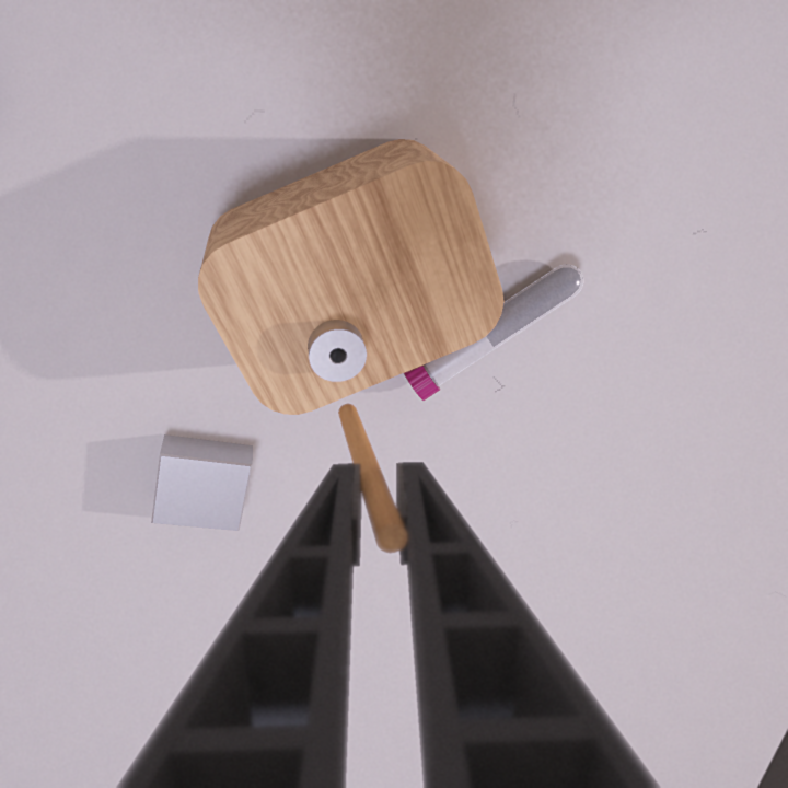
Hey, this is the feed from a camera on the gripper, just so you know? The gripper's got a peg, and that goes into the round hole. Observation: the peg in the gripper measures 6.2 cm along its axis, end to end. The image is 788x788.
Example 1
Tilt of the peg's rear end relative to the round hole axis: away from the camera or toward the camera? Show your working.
If it were straight, the peg would be seen about 31° from end-on
It's seen about 16° from end-on
Its rear end leans 31 - 16 = 15° toward the camera, so its leading end points away from the camera
So: toward
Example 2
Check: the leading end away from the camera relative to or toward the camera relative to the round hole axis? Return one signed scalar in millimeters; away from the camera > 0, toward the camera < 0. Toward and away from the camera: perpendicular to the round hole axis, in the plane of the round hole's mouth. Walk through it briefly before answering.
Leading end at [347, 412], round hole at [338, 356]
Gap along the axis ≈ 33.3 mm
Pushed straight in, it lands at [333, 349]
Its miss has a component of 7.8 px toward the camera
Scale that way ≈ 3.44 px/mm
Offset = 7.8 / 3.44 = 2.3 mm
So: -2.3
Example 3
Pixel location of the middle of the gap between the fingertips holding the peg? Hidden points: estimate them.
[378, 484]
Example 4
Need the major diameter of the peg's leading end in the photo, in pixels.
19
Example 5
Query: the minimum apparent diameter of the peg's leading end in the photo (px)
18
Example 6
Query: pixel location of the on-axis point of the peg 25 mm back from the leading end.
[360, 448]
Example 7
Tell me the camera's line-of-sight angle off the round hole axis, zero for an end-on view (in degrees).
26
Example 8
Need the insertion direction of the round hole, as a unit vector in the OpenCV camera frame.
[-0.17, -0.48, 0.86]
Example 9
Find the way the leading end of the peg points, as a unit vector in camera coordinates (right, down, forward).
[-0.16, -0.24, 0.96]
